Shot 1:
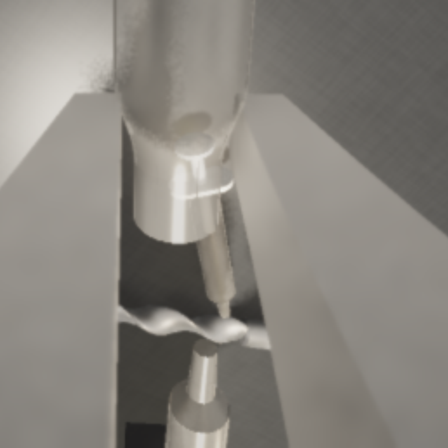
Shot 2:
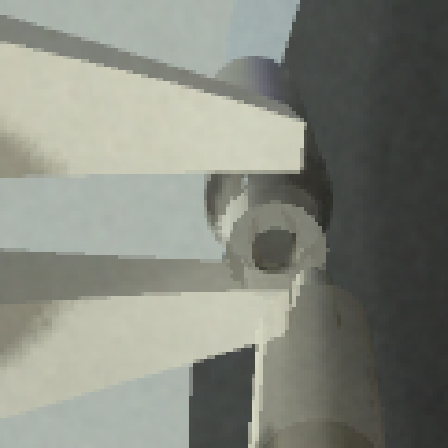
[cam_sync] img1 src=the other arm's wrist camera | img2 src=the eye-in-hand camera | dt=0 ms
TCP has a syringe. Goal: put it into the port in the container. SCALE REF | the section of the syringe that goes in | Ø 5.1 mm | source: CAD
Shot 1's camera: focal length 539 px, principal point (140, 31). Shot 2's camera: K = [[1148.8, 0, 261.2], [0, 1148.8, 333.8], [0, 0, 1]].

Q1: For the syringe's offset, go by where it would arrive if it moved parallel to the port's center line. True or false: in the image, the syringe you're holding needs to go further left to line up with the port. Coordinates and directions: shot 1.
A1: True

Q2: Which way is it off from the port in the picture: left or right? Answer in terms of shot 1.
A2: Right

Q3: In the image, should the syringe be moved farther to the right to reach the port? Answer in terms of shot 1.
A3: No

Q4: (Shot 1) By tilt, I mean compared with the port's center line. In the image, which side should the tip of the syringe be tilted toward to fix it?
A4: Left

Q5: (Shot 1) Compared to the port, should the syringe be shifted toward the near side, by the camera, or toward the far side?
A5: Toward the near side, 2.8 mm.

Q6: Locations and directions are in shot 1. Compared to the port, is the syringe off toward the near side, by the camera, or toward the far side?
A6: Toward the far side, 2.8 mm.

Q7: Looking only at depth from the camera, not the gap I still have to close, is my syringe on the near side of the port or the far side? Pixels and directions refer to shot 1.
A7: It's on the far side.

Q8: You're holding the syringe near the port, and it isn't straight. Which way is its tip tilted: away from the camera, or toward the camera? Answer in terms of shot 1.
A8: away

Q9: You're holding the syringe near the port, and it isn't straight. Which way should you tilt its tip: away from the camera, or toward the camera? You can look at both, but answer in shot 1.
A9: toward

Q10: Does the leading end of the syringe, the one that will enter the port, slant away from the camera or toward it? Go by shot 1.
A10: away
